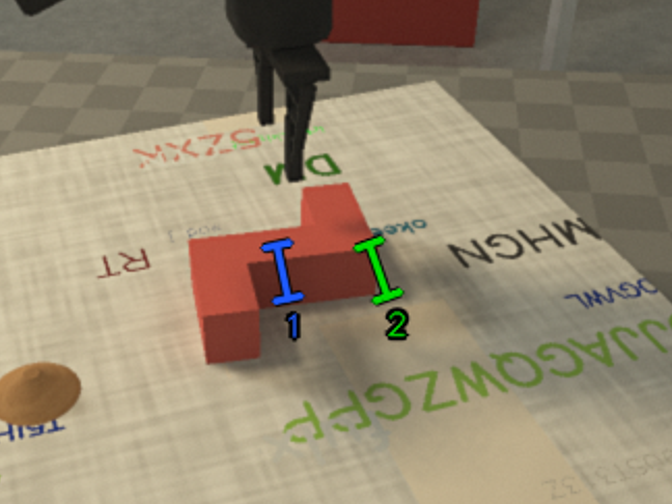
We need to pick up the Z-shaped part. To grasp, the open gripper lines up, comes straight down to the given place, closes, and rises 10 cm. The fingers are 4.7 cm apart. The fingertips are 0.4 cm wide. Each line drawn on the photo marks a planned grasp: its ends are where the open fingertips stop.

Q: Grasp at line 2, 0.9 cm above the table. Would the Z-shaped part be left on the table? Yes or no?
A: Yes
